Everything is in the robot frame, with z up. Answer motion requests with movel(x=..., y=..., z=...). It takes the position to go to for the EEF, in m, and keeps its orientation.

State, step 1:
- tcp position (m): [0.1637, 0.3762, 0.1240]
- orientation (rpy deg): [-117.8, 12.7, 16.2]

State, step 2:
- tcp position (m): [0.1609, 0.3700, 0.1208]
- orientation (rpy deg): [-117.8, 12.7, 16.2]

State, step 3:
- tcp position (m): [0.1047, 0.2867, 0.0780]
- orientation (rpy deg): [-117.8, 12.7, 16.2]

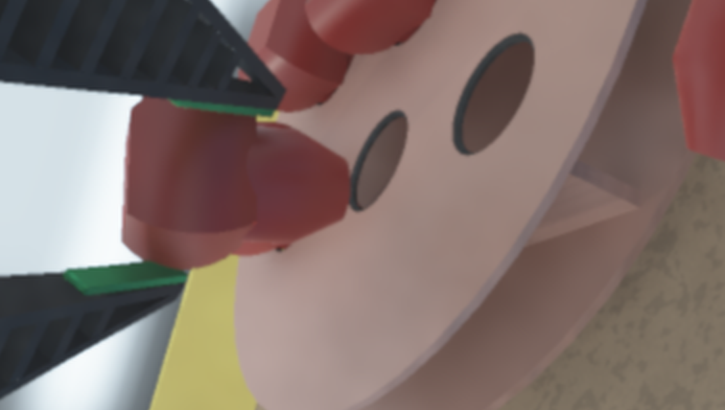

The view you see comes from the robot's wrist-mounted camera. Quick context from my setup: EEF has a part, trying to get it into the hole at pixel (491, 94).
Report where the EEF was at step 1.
[0.1637, 0.3762, 0.1240]
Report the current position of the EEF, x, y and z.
[0.1047, 0.2867, 0.0780]
